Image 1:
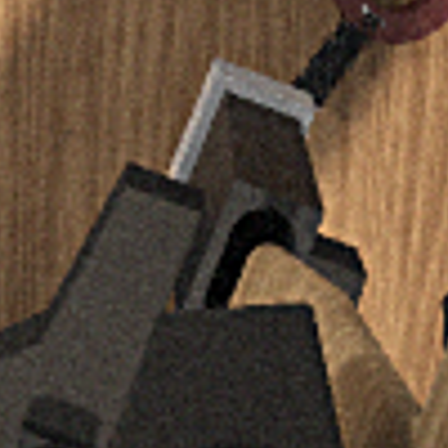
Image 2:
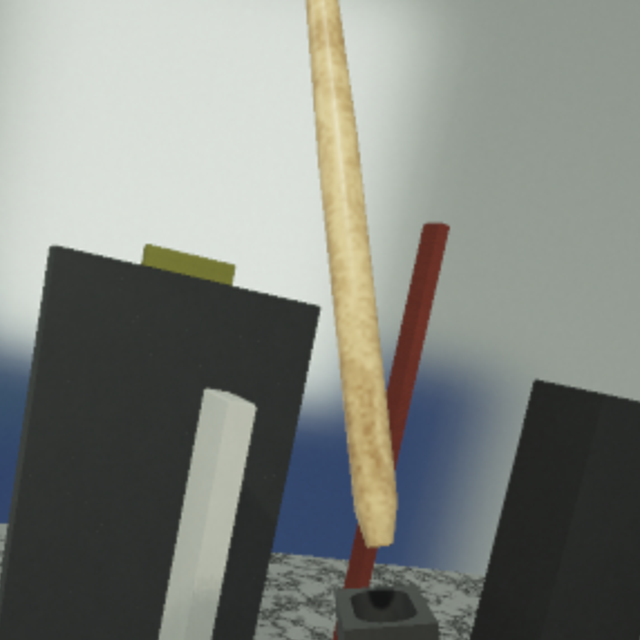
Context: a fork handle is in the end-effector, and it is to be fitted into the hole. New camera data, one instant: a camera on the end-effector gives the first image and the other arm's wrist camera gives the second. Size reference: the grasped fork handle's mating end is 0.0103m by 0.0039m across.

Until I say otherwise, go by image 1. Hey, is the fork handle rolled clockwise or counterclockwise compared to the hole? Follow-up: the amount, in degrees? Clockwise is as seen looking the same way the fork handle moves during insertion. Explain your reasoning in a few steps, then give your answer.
Across its leading end, its midline runs from [237, 329] to [264, 264]
Matched to the hole, that would run from [238, 329] to [263, 264]
So it's rolled about 2° clockwise
Answer: Clockwise, 2 degrees

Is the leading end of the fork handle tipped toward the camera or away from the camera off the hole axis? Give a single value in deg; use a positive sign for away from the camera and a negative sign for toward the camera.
13

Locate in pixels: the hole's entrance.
[249, 271]

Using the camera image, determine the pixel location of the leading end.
[250, 297]

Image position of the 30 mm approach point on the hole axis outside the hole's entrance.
[266, 398]

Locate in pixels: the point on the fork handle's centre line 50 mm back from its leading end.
[327, 382]

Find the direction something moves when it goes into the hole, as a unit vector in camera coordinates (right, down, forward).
[-0.05, -0.13, 0.99]

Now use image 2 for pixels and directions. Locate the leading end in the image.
[379, 545]

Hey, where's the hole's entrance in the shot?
[382, 605]

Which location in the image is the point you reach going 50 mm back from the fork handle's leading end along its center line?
[327, 55]

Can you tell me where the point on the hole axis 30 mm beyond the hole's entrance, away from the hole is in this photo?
[366, 297]

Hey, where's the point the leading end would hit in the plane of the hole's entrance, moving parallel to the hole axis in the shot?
[382, 606]

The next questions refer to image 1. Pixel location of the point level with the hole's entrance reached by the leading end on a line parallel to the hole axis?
[248, 274]
